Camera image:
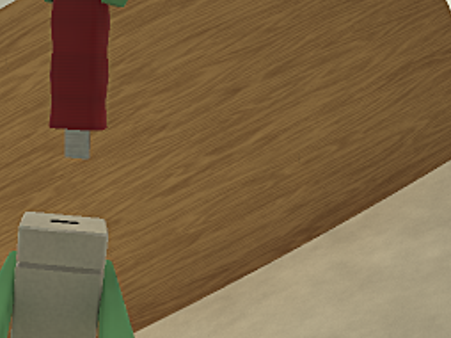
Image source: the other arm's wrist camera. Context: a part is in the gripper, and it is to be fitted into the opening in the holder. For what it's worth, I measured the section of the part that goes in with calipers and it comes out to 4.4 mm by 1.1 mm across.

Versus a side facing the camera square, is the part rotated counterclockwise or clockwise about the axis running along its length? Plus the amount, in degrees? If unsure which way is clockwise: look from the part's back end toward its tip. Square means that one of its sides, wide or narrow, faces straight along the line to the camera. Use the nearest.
Hard to tell from this view: somewhere between 35 deg clockwise and 1 deg clockwise. A closer look or another angle would help.
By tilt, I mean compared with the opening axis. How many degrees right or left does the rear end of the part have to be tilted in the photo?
4° right.
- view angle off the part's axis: 80 deg
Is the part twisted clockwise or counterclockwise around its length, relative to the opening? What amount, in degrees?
Can't tell exactly from this view: somewhere between 41 deg clockwise and 7 deg clockwise. I'd look again from closer, or from another side.
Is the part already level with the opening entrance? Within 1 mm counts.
no
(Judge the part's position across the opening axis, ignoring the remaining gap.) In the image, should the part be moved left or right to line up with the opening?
Left
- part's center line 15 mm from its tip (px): (79, 74)
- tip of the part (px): (77, 157)
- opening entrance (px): (64, 221)
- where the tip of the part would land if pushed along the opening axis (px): (70, 221)
